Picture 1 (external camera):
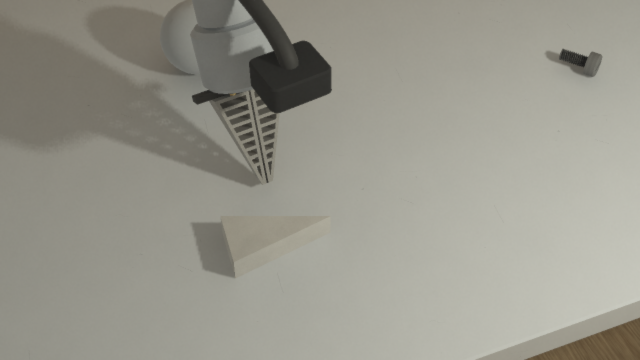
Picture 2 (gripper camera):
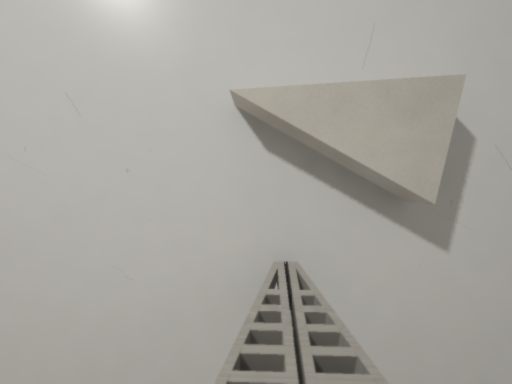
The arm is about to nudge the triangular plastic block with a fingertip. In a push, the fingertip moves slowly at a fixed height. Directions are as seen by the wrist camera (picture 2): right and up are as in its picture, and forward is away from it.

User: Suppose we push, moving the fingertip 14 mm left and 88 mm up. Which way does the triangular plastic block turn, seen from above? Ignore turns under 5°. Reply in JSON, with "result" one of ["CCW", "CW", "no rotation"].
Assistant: {"result": "CW"}

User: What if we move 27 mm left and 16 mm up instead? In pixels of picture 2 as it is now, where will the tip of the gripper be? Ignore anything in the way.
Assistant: [221, 229]

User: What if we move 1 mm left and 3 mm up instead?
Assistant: [282, 260]

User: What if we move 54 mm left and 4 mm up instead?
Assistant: [157, 258]

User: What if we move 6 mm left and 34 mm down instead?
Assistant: [272, 347]
